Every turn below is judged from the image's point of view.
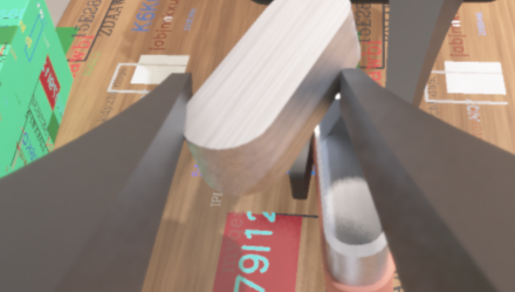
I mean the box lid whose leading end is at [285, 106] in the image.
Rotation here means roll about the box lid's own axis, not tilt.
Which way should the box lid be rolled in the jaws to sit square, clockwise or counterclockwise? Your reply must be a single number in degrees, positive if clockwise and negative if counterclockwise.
-32
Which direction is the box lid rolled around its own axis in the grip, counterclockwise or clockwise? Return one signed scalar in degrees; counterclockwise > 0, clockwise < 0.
-32
